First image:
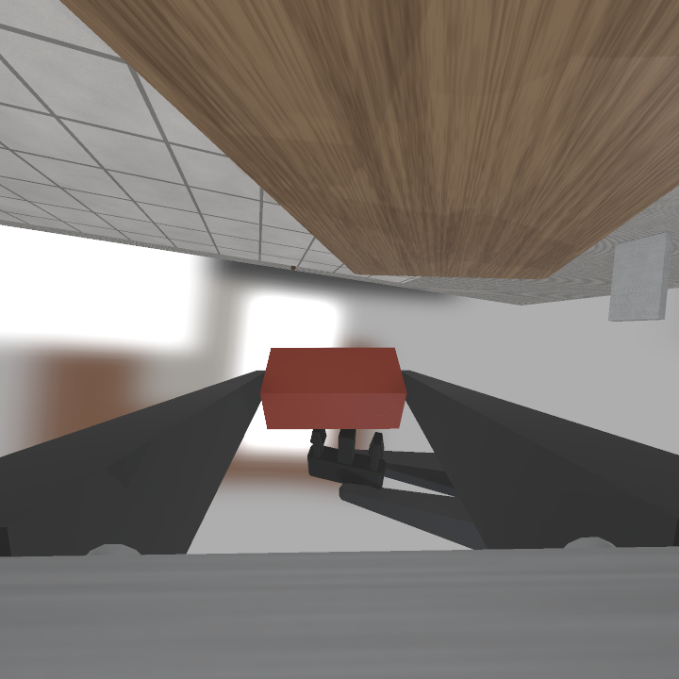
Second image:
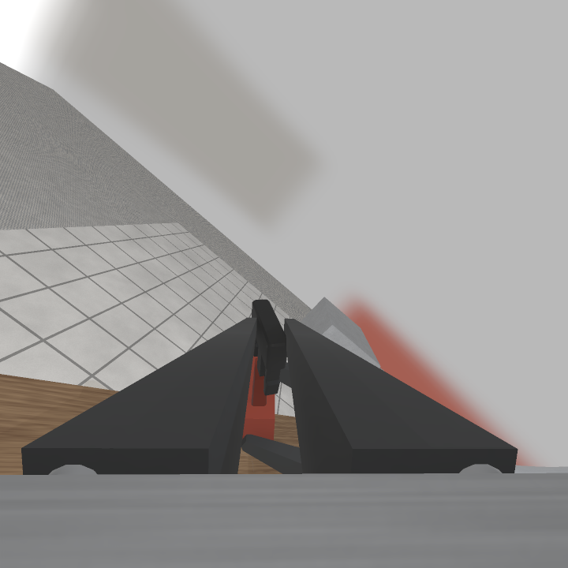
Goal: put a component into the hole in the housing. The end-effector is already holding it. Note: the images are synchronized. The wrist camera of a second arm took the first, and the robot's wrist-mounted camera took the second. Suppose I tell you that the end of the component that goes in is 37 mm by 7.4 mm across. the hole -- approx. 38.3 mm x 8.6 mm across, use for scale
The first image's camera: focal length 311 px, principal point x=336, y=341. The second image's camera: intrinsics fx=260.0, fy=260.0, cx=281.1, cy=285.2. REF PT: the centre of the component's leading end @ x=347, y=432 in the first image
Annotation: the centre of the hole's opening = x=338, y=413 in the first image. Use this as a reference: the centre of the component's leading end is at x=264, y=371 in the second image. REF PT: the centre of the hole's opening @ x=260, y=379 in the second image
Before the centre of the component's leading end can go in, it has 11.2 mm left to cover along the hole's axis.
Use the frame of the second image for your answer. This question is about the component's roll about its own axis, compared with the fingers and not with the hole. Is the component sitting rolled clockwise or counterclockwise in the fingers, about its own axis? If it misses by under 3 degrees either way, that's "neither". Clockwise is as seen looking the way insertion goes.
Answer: counterclockwise
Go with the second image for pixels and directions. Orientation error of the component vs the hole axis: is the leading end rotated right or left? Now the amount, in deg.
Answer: left, 2 degrees
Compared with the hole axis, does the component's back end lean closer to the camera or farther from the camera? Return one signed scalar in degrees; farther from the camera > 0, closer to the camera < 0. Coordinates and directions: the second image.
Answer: -1
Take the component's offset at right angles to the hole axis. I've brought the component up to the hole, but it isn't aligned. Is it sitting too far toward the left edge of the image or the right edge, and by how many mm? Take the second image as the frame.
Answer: The right edge, 2 mm
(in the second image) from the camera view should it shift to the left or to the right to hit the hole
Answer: to the left
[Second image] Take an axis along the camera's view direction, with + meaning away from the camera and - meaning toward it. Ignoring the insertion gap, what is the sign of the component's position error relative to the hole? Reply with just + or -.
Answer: -
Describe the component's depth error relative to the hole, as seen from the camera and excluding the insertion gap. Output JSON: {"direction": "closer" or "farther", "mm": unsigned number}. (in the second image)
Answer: {"direction": "closer", "mm": 4}
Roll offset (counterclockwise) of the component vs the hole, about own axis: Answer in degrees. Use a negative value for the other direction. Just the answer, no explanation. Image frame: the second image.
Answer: 15
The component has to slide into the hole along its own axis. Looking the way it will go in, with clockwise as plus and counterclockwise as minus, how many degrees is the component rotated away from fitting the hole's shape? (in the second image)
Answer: -15°
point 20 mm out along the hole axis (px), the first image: x=337, y=438
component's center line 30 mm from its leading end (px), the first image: x=345, y=468
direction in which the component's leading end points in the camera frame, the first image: [0.00, -0.81, -0.58]
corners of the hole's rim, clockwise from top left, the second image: x=255, y=357, x=267, y=357, x=266, y=406, x=250, y=406
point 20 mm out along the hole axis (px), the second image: x=260, y=354
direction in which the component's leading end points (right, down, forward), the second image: [-0.09, 0.88, 0.46]
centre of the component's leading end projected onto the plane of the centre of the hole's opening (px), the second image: x=263, y=385
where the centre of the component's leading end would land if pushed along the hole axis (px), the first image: x=348, y=417
